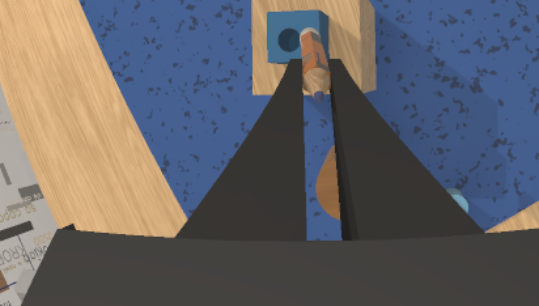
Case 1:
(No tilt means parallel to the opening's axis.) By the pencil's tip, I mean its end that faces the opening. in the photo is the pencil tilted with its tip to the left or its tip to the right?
left

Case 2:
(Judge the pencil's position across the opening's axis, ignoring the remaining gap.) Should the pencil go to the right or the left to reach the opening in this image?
The left

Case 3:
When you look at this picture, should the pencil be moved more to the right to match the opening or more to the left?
left

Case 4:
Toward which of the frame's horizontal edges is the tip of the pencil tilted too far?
Toward the top edge

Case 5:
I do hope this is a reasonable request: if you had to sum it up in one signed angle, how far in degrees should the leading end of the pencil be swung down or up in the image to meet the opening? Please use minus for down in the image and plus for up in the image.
-13°
